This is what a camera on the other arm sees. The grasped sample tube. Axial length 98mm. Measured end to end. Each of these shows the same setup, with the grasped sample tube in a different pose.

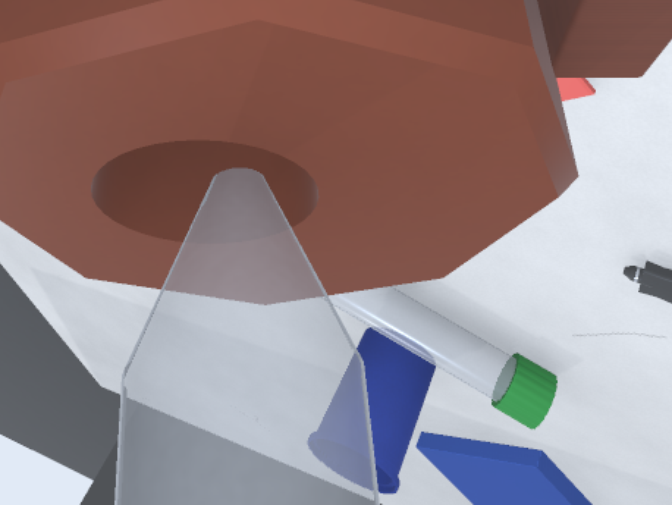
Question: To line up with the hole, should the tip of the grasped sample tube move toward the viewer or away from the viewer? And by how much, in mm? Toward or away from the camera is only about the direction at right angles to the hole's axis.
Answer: 5 mm away

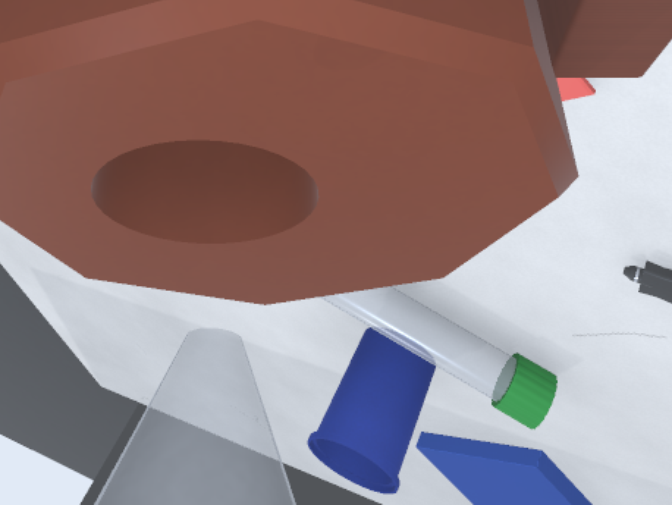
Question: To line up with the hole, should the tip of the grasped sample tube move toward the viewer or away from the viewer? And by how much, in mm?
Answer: 1 mm away

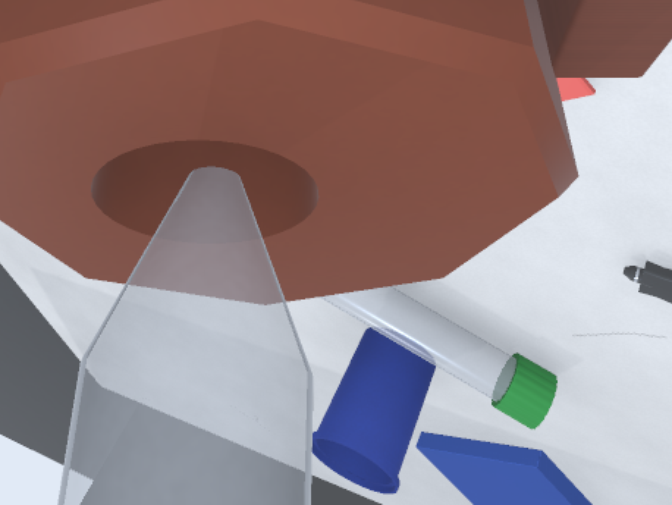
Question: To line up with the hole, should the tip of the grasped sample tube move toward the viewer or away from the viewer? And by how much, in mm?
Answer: 4 mm away

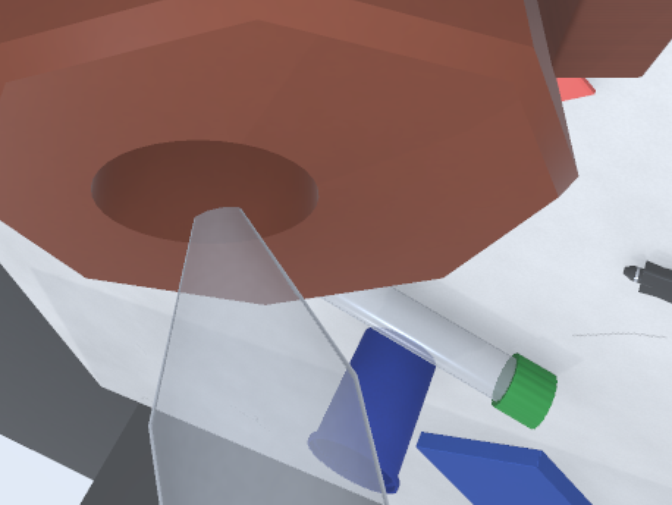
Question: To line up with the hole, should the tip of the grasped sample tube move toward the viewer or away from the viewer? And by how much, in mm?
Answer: 2 mm toward

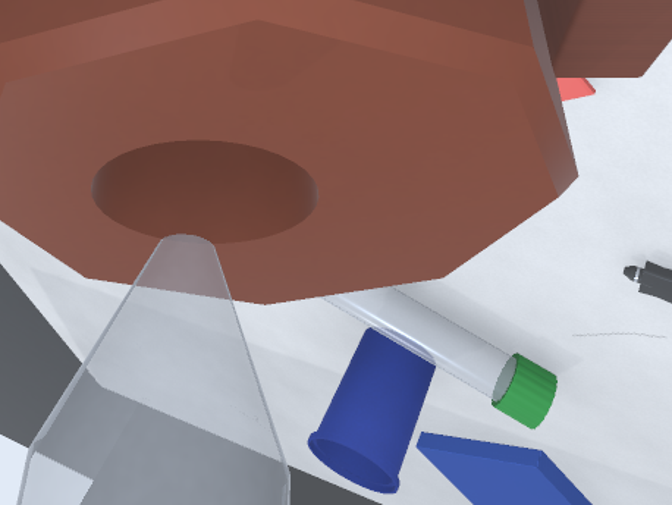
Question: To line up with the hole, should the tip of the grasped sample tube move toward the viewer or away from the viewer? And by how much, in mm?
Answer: 6 mm away

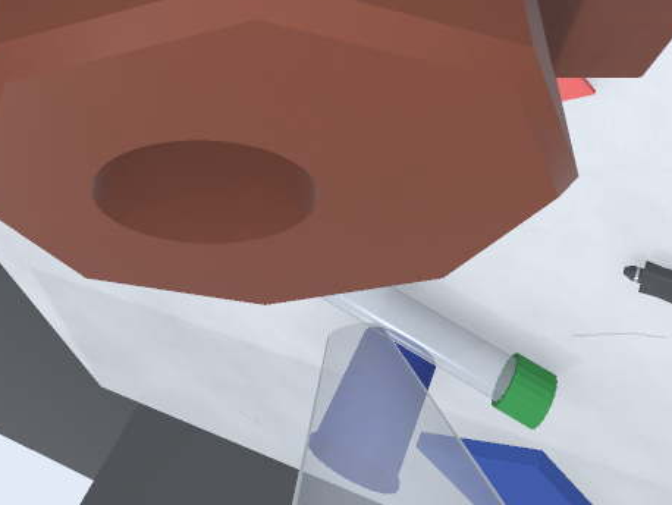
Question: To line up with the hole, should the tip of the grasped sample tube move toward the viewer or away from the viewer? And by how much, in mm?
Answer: 4 mm away

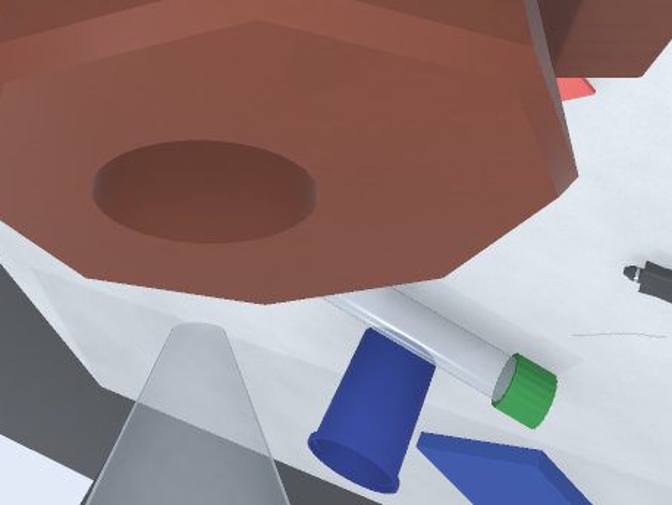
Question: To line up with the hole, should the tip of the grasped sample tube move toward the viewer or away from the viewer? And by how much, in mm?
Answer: 0 mm
